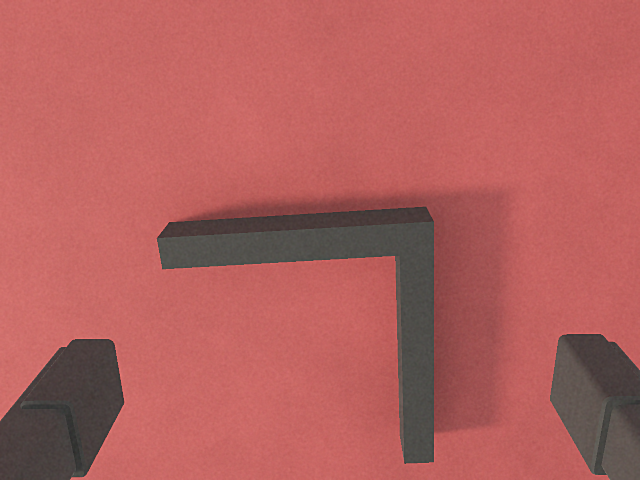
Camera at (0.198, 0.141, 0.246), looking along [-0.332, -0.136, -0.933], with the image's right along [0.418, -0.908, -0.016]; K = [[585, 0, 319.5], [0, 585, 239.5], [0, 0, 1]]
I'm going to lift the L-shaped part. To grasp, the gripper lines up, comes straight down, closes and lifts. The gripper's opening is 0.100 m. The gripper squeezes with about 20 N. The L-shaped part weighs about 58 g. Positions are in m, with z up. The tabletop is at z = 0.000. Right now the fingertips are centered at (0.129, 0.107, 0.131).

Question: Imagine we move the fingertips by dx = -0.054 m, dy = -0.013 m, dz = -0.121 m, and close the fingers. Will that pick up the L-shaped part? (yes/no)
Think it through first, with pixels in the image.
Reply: Open fingertips: (200, 322) and (418, 320)
Their height above the table: 0.009 m
Way in: a finger hits the L-shaped part at (422, 347).
Answer: no
